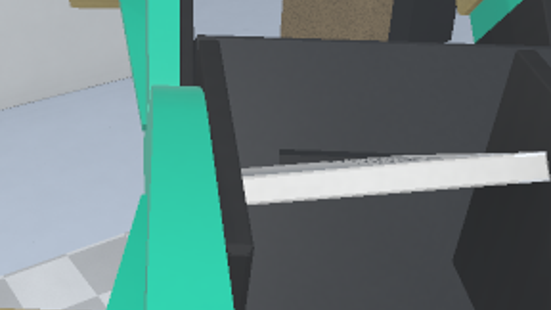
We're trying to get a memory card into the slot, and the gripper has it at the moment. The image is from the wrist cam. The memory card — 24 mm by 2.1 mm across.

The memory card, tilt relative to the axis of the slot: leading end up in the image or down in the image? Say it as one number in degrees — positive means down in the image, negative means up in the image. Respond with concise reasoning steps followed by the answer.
Leading end at [300, 173]
30 mm back along its center line: [377, 178]
If it were straight, that would be at [385, 164]
The difference has a component of 14.3 px down in the image
At about 13.28 px/mm, that's 14.3 / 13.28 = 1.1 mm
Its rear end leans asin(1.1 / 30) = 2° that way, so its leading end points up in the image
Answer: -2
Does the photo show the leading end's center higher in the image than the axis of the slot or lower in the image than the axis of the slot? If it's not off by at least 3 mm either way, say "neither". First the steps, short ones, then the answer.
Leading end at [300, 173], slot at [388, 168]
Gap along the axis ≈ 3.2 mm
Pushed straight in, it lands at [294, 173]
Its miss has a component of 5.0 px down in the image
Scale that way ≈ 8.61 px/mm
Offset = 5.0 / 8.61 = 0.6 mm
Answer: neither
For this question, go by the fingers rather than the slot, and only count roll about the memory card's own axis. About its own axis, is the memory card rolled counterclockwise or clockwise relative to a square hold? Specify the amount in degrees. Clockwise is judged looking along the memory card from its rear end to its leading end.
7° counterclockwise
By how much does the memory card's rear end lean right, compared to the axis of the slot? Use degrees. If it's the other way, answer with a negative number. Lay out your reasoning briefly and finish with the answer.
Leading end at [300, 173]
30 mm back along its center line: [377, 178]
If it were straight, that would be at [385, 164]
The difference has a component of 8.1 px left
At about 13.16 px/mm, that's 8.1 / 13.16 = 0.6 mm
Its rear end leans asin(0.6 / 30) = 1° that way, so its leading end points right
Answer: -1
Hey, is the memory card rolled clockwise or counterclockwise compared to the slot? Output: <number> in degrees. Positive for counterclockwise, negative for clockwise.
7
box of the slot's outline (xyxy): [278, 149, 498, 188]
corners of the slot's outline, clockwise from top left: [279, 149], [497, 156], [498, 188], [278, 180]
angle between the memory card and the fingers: 37°
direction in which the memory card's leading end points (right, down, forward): [0.03, 0.12, 0.99]
